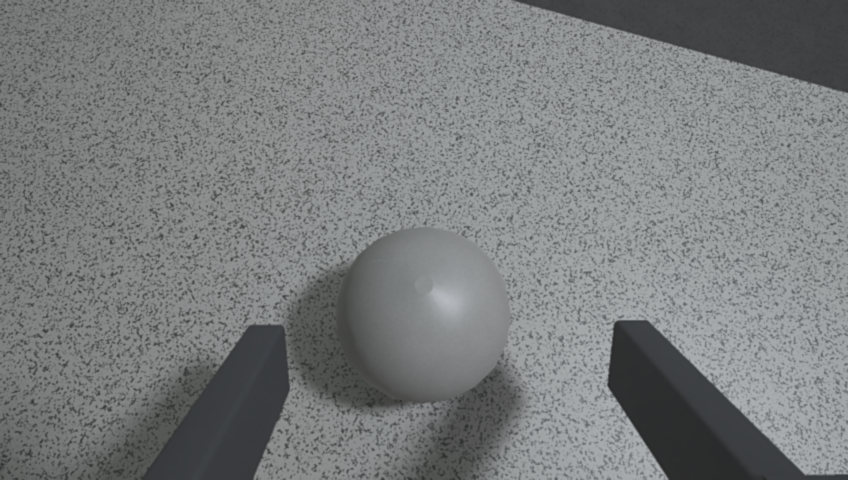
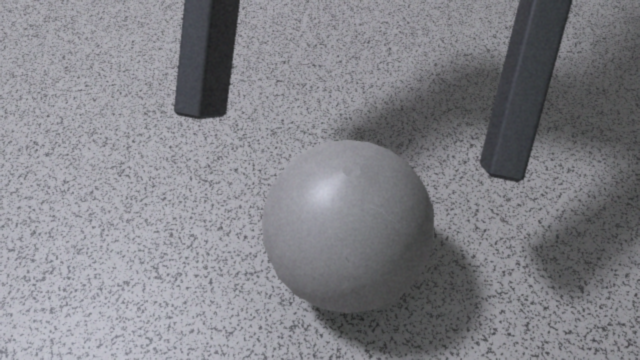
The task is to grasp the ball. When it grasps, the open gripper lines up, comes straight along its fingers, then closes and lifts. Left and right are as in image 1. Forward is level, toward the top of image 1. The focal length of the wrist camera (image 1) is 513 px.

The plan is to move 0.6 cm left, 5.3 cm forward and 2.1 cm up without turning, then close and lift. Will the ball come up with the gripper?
No
